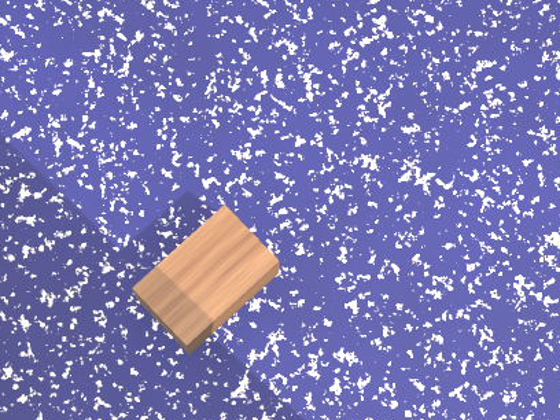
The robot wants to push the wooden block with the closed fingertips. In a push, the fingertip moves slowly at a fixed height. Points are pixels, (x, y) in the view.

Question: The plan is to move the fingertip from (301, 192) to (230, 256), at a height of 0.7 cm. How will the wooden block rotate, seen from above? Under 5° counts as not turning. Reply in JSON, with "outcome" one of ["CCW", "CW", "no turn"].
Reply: {"outcome": "no turn"}
